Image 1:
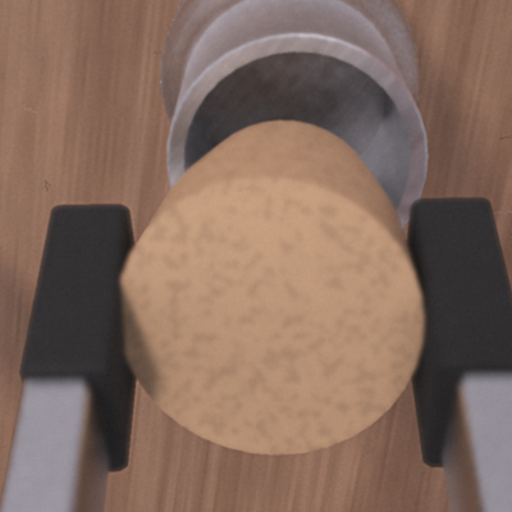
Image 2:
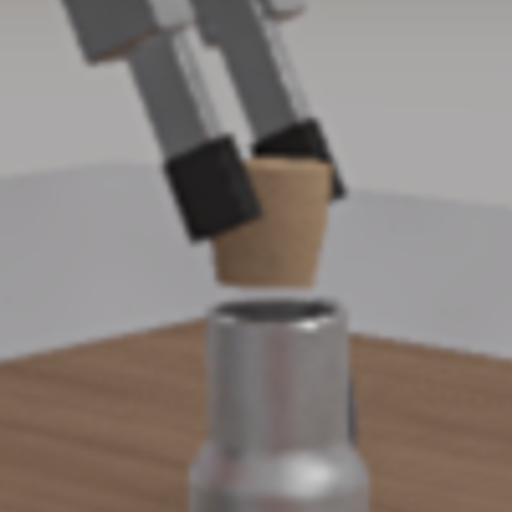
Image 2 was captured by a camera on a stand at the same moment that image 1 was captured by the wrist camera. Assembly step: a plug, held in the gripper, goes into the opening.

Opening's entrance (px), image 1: (296, 161)
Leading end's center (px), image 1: (284, 209)
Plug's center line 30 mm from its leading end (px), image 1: (270, 308)
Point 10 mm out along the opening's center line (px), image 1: (299, 186)
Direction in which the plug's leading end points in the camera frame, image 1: [0.09, -0.27, 0.96]
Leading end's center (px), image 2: (264, 284)
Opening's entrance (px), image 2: (276, 310)
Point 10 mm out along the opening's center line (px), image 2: (276, 274)
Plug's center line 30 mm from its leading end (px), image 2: (268, 174)
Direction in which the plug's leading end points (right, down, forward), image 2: [-0.03, 1.00, -0.01]
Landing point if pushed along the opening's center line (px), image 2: (265, 307)
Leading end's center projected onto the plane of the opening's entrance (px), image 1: (283, 192)
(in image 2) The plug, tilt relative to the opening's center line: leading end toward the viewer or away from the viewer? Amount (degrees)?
Toward, 4 degrees
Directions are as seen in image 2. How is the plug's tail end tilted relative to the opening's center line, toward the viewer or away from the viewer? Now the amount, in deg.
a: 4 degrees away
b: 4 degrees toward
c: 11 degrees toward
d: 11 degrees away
a
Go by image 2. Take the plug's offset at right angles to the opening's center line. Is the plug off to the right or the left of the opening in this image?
The left
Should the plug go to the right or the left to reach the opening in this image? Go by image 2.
The right
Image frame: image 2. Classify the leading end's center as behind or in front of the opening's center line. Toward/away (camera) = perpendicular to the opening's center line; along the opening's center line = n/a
Behind
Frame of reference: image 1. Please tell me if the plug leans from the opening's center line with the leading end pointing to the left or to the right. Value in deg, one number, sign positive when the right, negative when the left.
4
